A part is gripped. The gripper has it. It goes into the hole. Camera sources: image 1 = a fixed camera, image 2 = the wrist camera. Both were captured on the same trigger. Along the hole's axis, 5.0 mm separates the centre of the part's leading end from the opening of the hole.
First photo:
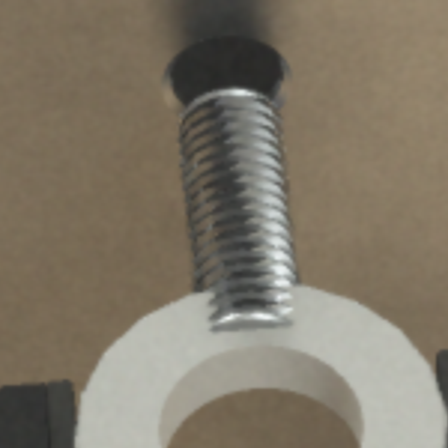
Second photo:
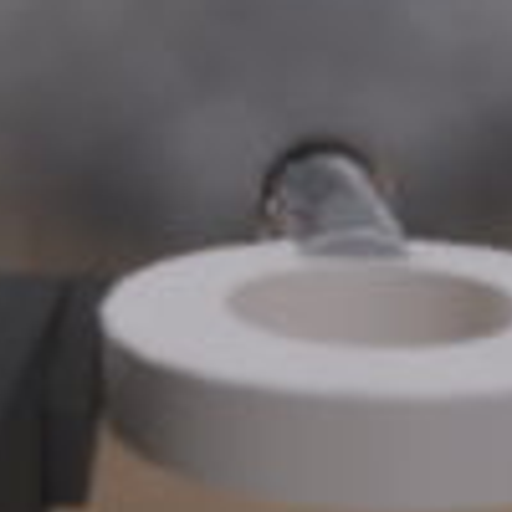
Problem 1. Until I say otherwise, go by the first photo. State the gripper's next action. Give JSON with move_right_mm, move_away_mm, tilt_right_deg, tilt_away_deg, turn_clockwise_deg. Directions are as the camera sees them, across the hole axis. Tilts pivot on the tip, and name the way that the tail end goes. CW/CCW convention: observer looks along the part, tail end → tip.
{"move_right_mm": 0.1, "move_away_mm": 0.0, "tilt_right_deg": -1, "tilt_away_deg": -4, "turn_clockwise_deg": 0}
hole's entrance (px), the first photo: (227, 83)
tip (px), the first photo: (229, 121)
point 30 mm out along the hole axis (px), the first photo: (244, 321)
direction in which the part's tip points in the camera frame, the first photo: [-0.07, -0.68, 0.73]
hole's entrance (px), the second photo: (322, 202)
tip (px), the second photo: (325, 211)
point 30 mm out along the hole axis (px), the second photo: (345, 269)
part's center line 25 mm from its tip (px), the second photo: (353, 295)
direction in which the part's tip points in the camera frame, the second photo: [0.00, -0.12, 0.99]
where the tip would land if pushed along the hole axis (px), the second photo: (321, 202)
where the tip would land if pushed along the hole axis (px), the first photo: (226, 83)
